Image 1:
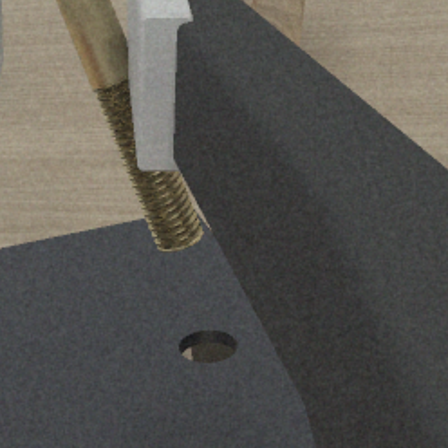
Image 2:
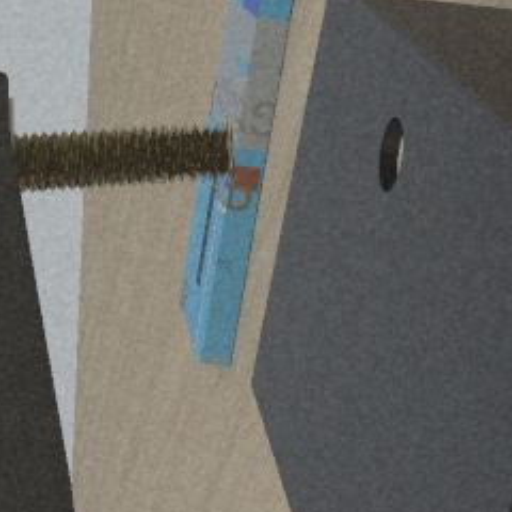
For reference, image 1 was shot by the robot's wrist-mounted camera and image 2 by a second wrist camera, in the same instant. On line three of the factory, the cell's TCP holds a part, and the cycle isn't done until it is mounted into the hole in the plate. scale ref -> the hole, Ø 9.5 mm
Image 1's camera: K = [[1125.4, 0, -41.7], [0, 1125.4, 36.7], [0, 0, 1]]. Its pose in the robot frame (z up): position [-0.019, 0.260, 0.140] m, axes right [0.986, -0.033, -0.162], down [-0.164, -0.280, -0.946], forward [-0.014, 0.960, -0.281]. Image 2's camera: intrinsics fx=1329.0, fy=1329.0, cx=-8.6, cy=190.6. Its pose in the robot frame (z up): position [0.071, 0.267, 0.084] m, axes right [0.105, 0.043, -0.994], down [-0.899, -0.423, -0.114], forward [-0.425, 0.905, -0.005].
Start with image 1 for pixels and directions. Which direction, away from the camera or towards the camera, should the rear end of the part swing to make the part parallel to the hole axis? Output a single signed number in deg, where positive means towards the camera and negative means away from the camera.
4
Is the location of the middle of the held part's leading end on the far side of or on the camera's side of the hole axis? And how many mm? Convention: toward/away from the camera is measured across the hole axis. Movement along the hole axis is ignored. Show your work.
Image 1: leading end at (180, 240), hole at (207, 346)
Image 2: leading end at (233, 150), hole at (390, 154)
Let g be the gap along the axis, d the offset away from image 1's camera, and s the offset to the right in image 1
s ≈ -2.4 mm
In image 1 it looks 16.3 mm out along the axis: 0.84 g + 0.54 d = 16.3
In image 2 it looks 1.8 mm across the axis (down is positive): -0.52 d - 0.85 s = 1.8
Solving: g = 19.1 mm, d = 0.5 mm
Answer: far side, 0.5 mm
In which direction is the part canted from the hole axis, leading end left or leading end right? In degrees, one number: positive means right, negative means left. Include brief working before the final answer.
Leading end at (180, 240)
30 mm back along its center line: (111, 70)
If it were straight, that would be at (159, 63)
The difference has a component of 48.8 px left
At about 6.61 px/mm, that's 48.8 / 6.61 = 7.4 mm
Its rear end leans asin(7.4 / 30) = 14° that way, so its leading end points right
Answer: 14
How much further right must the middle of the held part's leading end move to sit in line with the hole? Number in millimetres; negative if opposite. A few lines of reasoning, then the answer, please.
Leading end at (180, 240), hole at (207, 346)
Gap along the axis ≈ 19.1 mm
Pushed straight in, it lands at (193, 345)
Its miss has a component of 14.8 px left
Scale that way ≈ 6.23 px/mm
Offset = 14.8 / 6.23 = 2.4 mm
Answer: 2.4
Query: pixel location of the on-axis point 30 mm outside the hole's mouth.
(188, 178)
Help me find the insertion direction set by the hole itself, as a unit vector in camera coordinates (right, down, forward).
[0.16, 0.95, 0.28]
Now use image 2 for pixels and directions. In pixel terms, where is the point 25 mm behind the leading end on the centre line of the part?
(36, 162)
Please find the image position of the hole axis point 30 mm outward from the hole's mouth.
(150, 127)
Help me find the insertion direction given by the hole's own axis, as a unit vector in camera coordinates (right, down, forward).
[0.99, 0.11, 0.01]
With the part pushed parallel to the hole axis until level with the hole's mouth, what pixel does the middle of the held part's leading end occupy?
(384, 168)
